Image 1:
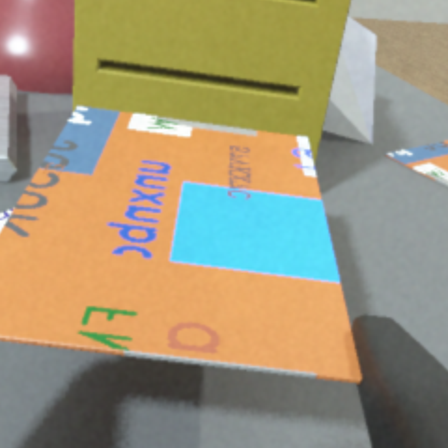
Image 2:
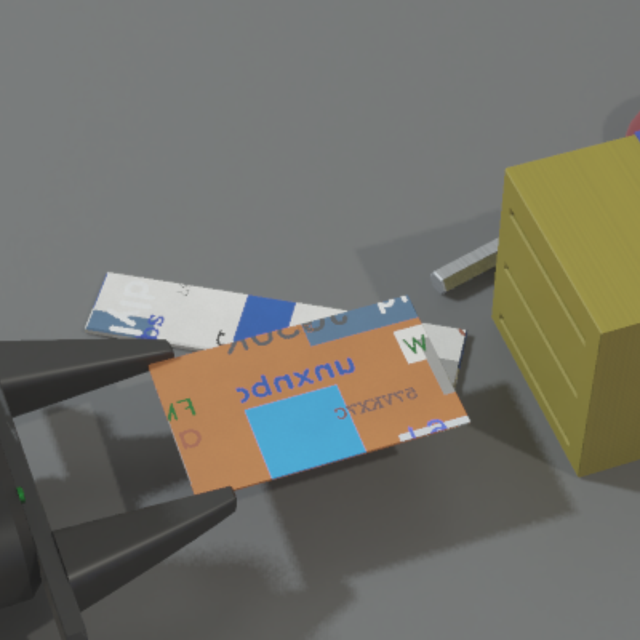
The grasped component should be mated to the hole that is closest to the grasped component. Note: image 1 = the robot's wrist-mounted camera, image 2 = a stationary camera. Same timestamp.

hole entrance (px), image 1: (199, 79)
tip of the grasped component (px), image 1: (193, 123)
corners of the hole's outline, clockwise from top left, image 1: (99, 60), (299, 88), (297, 97), (98, 69)
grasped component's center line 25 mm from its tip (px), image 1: (186, 166)
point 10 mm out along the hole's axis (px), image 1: (198, 90)
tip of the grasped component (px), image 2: (438, 357)
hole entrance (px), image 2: (539, 327)
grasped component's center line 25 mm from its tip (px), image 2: (362, 378)
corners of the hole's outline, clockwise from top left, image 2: (505, 263), (576, 390), (575, 395), (505, 269)
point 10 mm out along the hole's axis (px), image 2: (510, 336)
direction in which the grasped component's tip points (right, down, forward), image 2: [0.94, -0.26, 0.21]
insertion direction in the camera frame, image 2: [0.94, -0.26, 0.22]
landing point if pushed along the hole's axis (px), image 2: (539, 329)
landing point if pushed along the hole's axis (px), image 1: (199, 81)
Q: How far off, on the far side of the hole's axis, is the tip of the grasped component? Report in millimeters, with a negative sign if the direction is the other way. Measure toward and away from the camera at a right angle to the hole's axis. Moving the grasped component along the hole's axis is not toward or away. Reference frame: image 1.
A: 1
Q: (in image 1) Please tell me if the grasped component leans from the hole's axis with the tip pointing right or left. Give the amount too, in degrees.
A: 0.5° right
